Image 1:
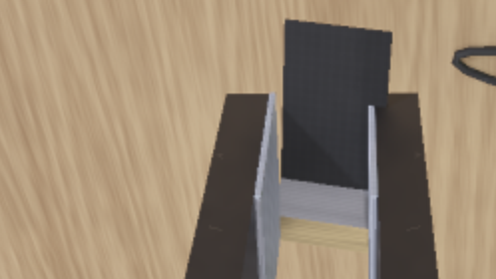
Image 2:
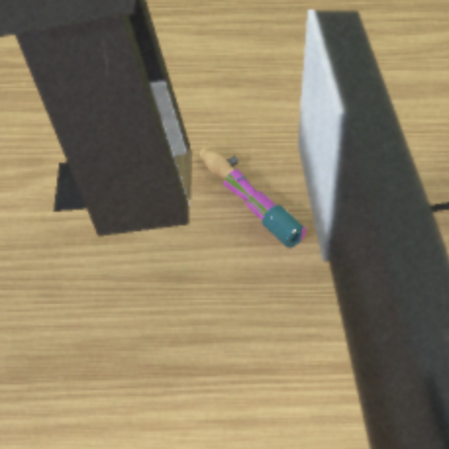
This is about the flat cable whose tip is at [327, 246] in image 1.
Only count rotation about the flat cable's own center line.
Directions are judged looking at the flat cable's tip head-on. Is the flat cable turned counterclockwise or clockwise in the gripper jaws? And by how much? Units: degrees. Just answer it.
10.7° counterclockwise
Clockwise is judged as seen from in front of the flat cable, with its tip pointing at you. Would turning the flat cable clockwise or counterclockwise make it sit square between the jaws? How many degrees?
10.7° clockwise
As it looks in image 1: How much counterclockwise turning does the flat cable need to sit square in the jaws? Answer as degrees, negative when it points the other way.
10.7
